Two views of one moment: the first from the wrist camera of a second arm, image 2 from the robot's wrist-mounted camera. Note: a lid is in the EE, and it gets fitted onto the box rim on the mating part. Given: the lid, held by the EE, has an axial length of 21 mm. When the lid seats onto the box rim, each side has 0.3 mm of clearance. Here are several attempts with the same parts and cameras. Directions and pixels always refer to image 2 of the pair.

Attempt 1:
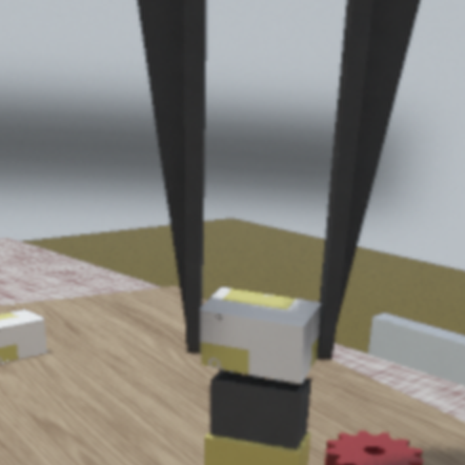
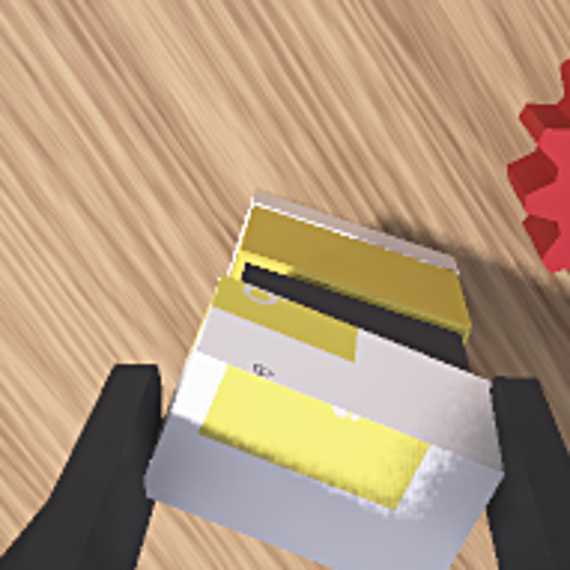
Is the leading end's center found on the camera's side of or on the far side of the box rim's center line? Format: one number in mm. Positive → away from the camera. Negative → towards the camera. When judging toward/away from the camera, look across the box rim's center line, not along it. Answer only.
-3.2

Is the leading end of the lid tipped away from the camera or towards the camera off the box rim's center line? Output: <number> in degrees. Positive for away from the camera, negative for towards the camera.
-8

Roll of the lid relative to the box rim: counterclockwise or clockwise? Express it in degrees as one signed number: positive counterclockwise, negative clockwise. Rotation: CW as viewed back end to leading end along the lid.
-4

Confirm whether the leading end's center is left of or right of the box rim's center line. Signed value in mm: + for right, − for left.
-0.6

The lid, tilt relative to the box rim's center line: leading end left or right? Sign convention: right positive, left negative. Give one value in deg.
+3
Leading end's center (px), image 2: (329, 393)
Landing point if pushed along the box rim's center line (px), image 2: (330, 379)
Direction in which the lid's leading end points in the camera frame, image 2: [0.10, -0.49, 0.87]

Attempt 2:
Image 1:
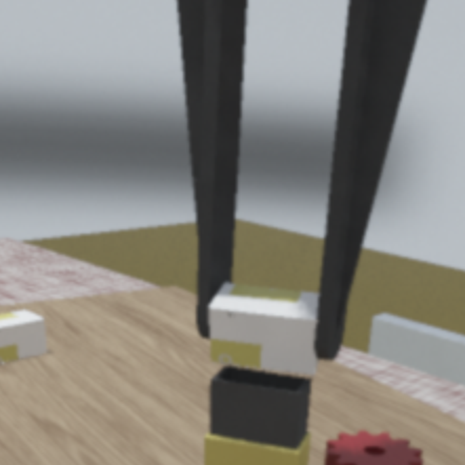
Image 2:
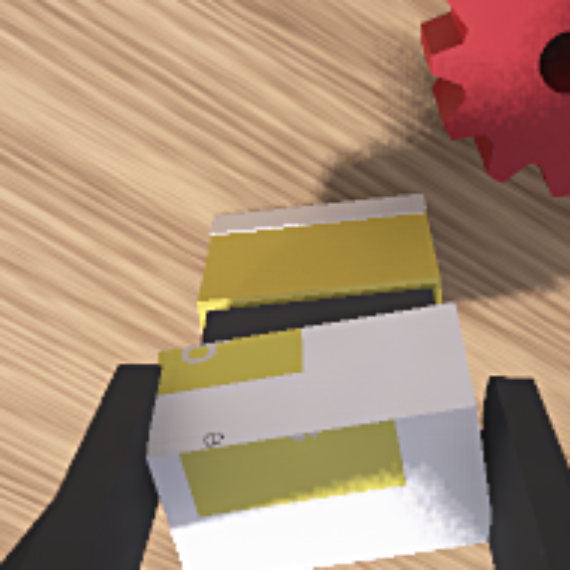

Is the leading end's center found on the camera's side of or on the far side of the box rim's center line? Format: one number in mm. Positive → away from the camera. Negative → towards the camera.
-7.1

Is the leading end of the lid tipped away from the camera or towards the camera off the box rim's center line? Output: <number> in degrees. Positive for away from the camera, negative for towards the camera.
-10

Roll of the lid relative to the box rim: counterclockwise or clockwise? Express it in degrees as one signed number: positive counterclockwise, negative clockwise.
+4

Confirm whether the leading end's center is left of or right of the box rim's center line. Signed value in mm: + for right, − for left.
-0.7

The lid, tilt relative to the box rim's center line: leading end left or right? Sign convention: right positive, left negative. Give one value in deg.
-2
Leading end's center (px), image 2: (319, 391)
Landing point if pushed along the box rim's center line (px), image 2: (319, 369)
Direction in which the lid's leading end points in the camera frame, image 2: [-0.01, -0.60, 0.80]
